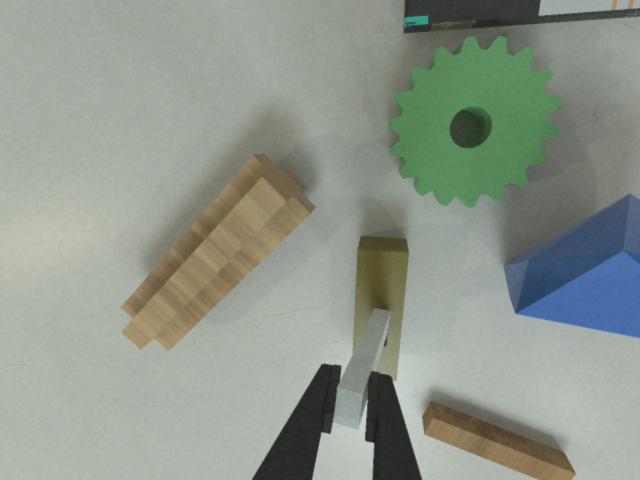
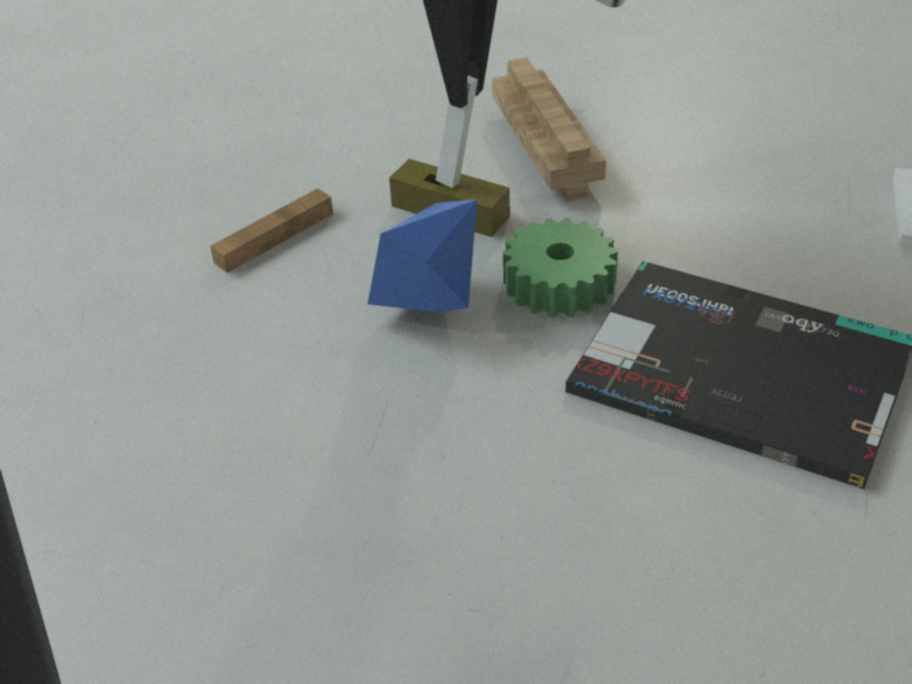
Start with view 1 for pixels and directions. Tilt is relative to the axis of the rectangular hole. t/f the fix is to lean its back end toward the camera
false
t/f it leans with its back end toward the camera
true
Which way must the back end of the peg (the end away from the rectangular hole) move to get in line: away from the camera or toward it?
Away from the camera
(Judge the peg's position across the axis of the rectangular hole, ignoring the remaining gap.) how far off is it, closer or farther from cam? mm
closer, 7.2 mm
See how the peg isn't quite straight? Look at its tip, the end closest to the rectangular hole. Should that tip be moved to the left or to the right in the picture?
Left
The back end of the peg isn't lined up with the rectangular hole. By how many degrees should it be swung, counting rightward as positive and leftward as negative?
+7.4°
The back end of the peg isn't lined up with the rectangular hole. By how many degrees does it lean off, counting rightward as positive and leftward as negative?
-7.4°
